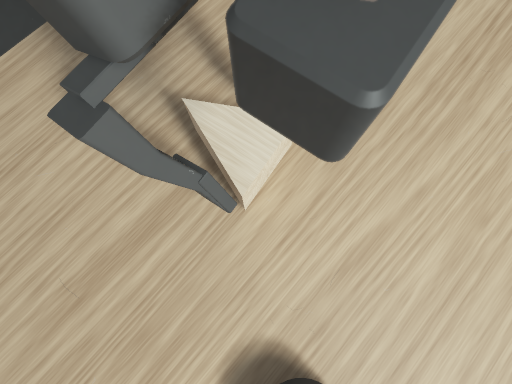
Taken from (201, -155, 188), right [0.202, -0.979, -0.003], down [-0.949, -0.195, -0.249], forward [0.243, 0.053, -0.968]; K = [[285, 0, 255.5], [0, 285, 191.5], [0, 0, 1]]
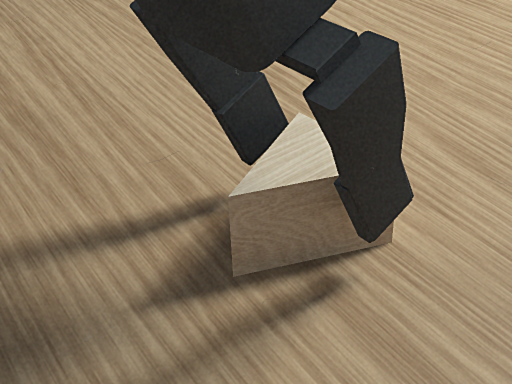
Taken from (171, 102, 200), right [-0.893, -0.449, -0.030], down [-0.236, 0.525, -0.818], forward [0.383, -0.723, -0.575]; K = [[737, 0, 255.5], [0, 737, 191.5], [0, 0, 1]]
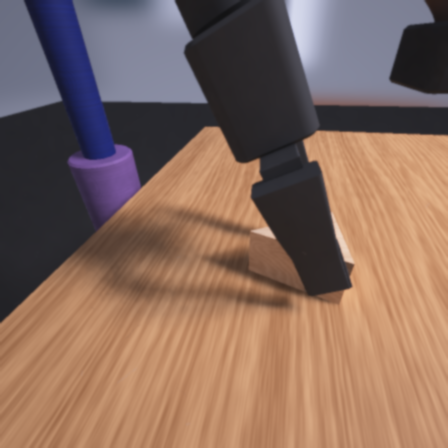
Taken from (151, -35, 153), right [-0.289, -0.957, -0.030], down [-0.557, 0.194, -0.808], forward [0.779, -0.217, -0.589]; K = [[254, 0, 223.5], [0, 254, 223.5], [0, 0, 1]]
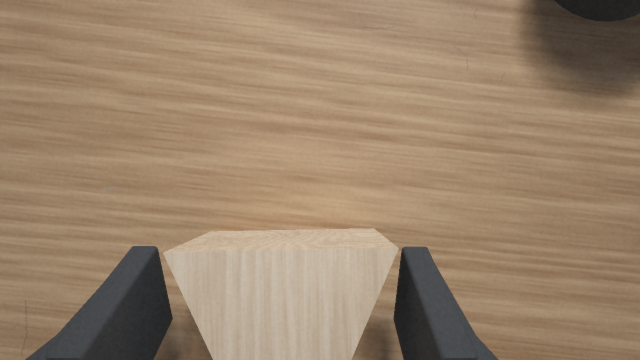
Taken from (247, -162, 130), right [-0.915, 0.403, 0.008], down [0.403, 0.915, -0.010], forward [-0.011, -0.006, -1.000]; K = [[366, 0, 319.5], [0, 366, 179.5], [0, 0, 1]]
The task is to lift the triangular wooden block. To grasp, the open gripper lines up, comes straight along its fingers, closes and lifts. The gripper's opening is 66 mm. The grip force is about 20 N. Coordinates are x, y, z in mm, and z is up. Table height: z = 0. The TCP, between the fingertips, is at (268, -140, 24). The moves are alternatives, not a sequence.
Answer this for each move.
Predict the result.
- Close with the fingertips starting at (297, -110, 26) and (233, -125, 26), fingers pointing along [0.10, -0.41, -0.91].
It's held firmly, and lifts cleanly.
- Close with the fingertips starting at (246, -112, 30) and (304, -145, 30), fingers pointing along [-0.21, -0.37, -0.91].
It's held firmly, and lifts cleanly.
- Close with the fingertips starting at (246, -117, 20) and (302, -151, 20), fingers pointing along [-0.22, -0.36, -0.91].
It's held firmly, and lifts cleanly.
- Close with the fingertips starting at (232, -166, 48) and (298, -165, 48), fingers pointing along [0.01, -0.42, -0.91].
The fingers miss it, and close on air.
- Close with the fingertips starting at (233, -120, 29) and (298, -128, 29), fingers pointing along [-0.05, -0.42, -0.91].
It's held firmly, and lifts cleanly.
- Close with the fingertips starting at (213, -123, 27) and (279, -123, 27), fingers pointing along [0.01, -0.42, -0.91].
A finger hits the triangular wooden block on the way in.
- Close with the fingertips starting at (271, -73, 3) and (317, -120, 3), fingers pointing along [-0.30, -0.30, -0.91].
A finger hits the table on the way in.
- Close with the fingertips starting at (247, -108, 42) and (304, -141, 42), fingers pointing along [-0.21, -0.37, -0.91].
It slips out of the fingers as they lift.
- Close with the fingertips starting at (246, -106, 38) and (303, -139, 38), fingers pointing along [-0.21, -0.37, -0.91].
It slips out of the fingers as they lift.
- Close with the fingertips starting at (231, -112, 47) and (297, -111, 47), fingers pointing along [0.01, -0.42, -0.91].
The fingers miss it, and close on air.
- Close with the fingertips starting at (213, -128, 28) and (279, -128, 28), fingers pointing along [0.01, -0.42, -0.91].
A finger hits the triangular wooden block on the way in.
